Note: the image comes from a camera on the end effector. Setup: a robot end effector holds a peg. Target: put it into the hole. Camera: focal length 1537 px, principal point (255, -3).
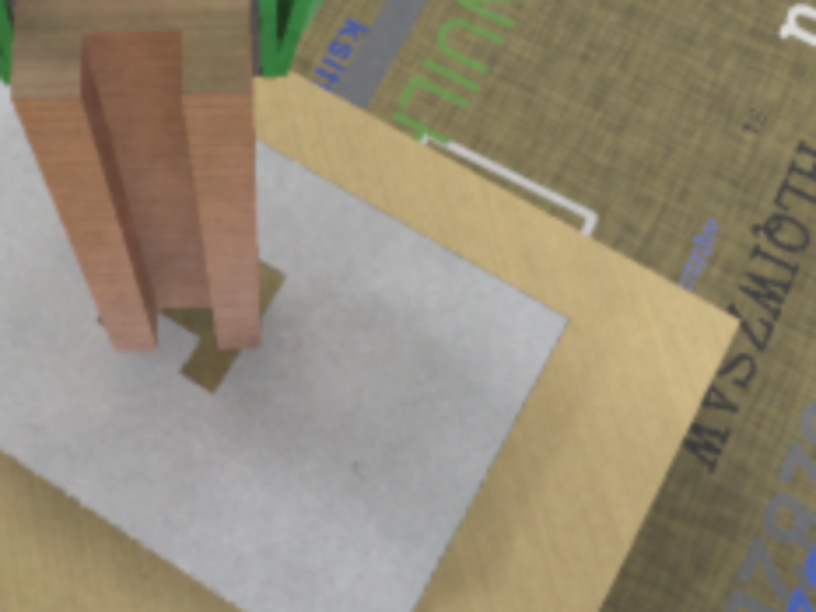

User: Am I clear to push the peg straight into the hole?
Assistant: Not yet. Roll the peg 33° clockwise, as seen from its back end. Then slide it straight in.
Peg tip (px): (187, 278)
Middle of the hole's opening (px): (192, 298)
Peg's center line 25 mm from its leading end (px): (178, 232)
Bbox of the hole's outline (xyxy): [98, 214, 285, 386]
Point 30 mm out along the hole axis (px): (181, 245)
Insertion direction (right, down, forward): [0.02, 0.44, 0.90]
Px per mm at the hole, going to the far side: 5.8
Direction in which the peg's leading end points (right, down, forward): [0.01, 0.43, 0.90]
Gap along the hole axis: 0.0120 m
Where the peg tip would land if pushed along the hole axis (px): (191, 297)
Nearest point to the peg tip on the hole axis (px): (188, 278)
